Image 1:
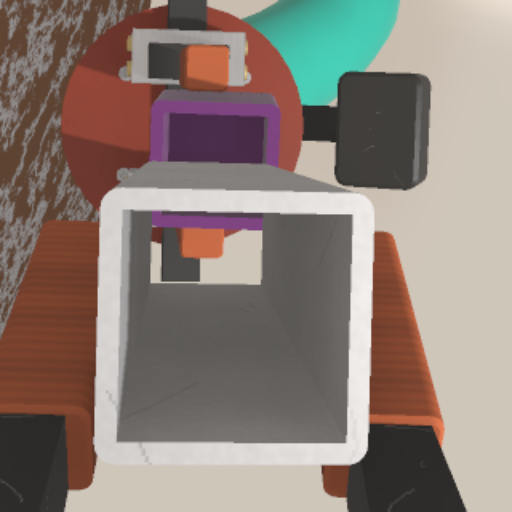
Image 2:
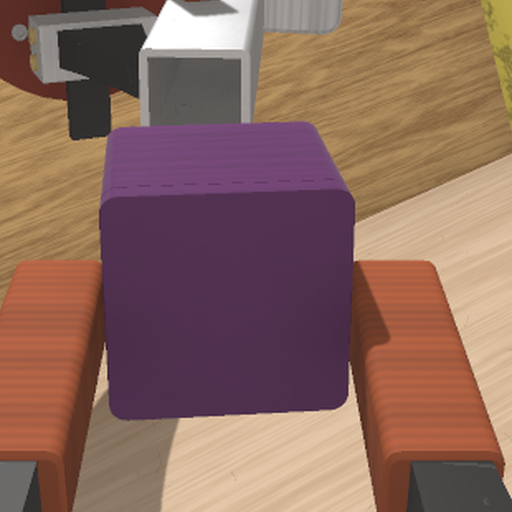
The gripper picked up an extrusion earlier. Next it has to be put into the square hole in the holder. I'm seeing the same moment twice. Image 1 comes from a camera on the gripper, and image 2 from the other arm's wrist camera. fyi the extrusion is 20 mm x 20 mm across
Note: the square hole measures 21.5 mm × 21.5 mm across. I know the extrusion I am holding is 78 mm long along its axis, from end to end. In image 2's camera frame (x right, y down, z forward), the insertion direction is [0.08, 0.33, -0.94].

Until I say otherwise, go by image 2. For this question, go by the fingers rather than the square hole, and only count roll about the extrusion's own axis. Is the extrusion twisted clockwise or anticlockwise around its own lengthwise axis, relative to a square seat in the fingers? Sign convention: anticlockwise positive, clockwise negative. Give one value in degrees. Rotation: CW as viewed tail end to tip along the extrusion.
1
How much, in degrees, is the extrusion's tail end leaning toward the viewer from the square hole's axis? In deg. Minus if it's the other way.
1
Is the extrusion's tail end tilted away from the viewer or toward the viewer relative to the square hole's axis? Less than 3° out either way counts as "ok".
ok
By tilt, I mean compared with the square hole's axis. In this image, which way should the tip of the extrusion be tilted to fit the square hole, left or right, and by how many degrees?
Right, 9 degrees
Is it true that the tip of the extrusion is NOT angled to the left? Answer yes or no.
no
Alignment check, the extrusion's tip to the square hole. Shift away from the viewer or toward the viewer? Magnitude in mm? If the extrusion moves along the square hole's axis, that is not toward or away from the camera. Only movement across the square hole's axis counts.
0 mm
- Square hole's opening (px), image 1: (214, 166)
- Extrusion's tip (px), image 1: (207, 228)
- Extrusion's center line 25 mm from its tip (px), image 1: (212, 246)
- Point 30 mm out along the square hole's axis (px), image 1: (210, 194)
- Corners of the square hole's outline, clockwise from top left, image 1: (163, 112), (268, 116), (263, 218), (160, 214)
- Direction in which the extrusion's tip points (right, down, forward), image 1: [-0.08, -0.01, 1.00]
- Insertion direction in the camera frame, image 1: [-0.02, -0.15, 0.99]
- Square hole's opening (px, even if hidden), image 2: (214, 222)
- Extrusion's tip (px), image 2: (194, 102)
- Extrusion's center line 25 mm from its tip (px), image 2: (206, 62)
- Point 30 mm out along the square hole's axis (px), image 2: (201, 148)
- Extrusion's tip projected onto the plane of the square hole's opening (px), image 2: (215, 222)
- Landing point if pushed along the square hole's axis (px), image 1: (214, 165)
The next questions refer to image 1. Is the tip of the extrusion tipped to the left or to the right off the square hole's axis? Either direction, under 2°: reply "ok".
Left
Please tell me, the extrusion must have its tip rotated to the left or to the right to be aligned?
To the right.
